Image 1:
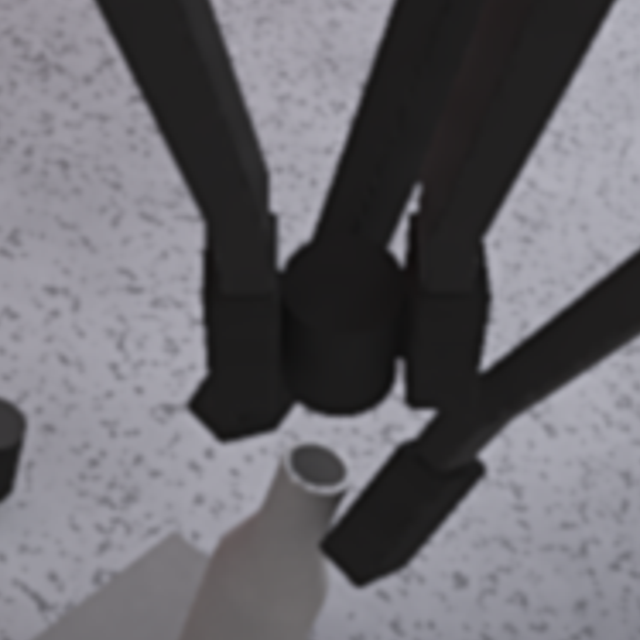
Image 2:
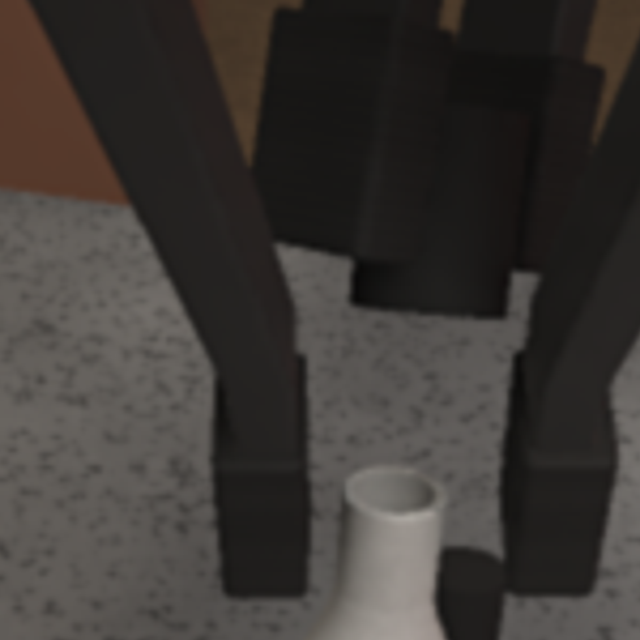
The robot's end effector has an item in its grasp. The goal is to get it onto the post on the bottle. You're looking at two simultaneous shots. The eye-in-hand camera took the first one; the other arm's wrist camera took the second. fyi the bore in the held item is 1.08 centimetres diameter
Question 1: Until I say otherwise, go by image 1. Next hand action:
Tilt the item's top 11° right and 19° away from the camera, pivoting on its lower end. Move the item 2 mm right and 1 mm away from the camera. Then slide it straight on.

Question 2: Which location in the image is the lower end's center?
(339, 369)

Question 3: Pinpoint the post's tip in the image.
(318, 465)

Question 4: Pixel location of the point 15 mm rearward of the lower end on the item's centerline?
(342, 300)

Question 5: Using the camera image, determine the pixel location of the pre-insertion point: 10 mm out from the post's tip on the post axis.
(339, 415)

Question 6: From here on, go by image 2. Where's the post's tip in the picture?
(394, 491)

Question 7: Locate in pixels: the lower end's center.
(427, 312)

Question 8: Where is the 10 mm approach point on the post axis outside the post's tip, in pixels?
(403, 402)

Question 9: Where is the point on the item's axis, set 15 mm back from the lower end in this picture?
(444, 150)

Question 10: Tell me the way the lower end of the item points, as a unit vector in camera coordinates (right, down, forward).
[-0.08, 0.97, 0.21]

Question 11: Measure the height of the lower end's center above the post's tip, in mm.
18 mm

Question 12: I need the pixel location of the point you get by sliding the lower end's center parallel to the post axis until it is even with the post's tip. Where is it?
(408, 480)

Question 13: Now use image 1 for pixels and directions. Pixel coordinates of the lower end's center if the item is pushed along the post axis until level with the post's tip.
(298, 465)
